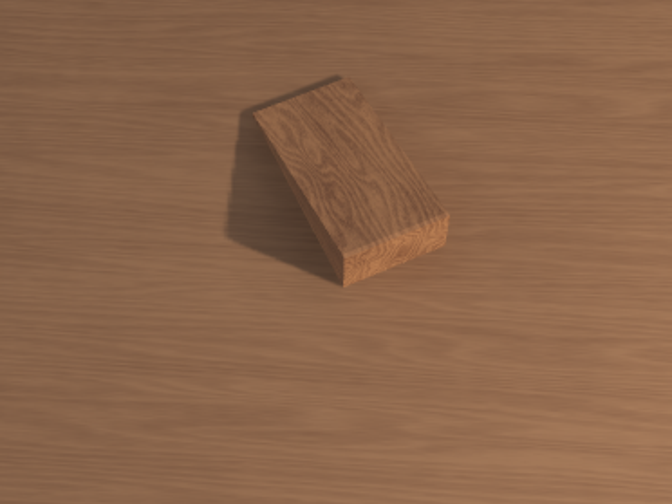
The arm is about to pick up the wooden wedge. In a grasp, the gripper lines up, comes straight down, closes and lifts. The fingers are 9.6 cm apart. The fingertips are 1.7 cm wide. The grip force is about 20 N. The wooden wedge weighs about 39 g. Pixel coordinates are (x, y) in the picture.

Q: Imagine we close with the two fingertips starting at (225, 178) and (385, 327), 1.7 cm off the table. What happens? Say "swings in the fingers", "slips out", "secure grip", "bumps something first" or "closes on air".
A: slips out
